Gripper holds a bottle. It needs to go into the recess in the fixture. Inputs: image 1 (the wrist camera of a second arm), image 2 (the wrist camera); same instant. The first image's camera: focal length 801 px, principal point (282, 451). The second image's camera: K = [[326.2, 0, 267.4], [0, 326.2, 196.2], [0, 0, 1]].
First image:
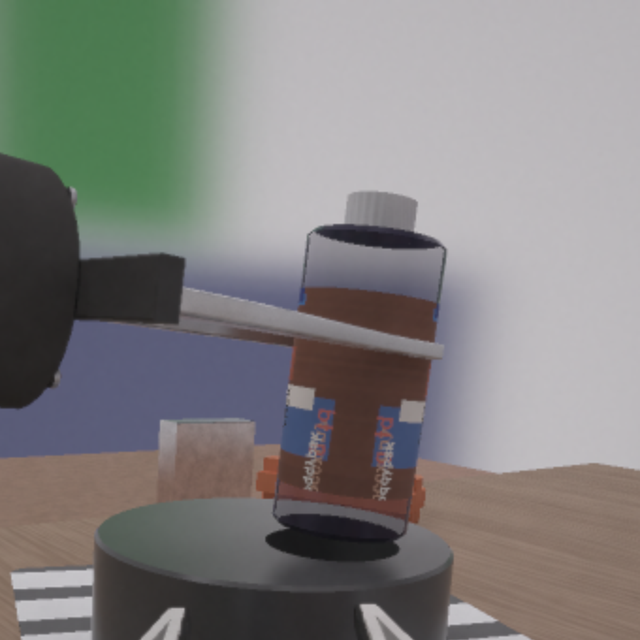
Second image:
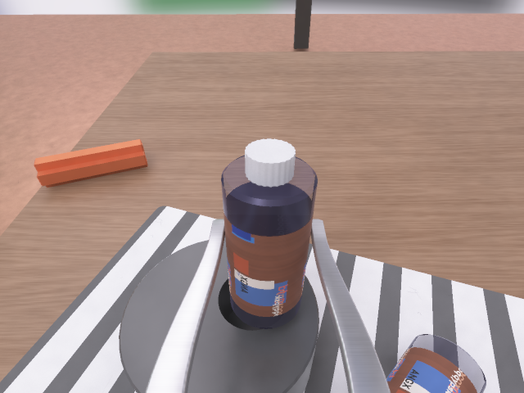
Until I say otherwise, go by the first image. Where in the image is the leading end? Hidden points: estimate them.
(338, 527)
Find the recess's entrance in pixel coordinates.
(332, 543)
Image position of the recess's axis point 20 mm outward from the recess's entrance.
(336, 486)
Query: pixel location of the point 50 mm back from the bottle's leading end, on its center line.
(358, 379)
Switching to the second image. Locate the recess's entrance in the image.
(253, 296)
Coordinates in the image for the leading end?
(265, 298)
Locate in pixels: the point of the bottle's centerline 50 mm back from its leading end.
(267, 242)
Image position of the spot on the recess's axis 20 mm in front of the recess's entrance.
(252, 279)
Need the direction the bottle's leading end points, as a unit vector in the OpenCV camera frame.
[-0.02, 0.80, 0.60]
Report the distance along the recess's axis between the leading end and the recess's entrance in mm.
8 mm
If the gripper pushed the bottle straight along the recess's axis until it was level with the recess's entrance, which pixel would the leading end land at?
(265, 305)
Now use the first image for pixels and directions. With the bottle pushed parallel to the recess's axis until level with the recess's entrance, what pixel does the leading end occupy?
(336, 550)
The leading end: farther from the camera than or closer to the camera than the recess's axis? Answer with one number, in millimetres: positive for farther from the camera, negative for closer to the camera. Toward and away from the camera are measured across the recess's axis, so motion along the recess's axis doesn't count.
-10
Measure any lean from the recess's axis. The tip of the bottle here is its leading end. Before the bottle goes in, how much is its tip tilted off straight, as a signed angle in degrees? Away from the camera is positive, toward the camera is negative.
-2°
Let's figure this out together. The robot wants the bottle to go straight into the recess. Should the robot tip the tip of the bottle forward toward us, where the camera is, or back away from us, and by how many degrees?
Back away from us, 2 degrees.
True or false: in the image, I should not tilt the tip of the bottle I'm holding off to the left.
True
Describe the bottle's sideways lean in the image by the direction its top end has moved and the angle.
Right, 4°
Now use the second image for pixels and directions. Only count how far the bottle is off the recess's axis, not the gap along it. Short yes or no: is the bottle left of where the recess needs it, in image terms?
No
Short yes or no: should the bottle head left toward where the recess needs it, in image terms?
Yes
